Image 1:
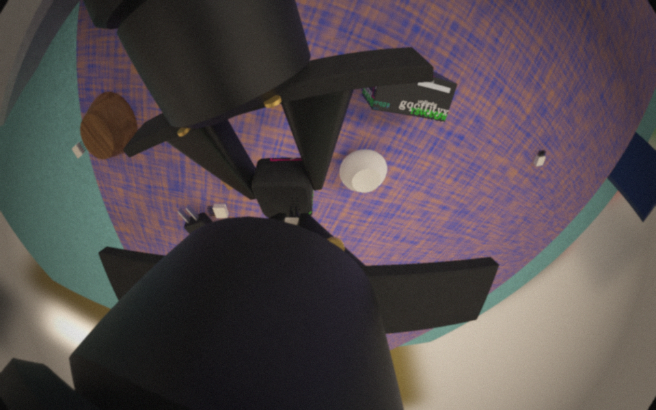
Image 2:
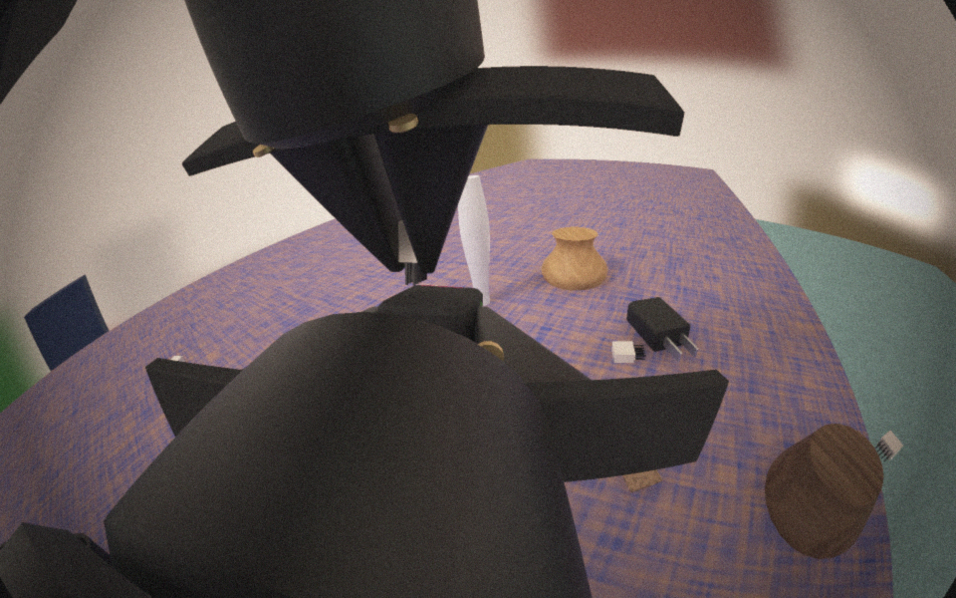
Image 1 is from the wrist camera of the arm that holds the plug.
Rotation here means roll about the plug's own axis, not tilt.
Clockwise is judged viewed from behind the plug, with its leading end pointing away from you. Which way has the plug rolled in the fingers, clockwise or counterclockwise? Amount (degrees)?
0.0 degrees
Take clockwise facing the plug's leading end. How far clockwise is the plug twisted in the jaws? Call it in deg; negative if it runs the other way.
0.0
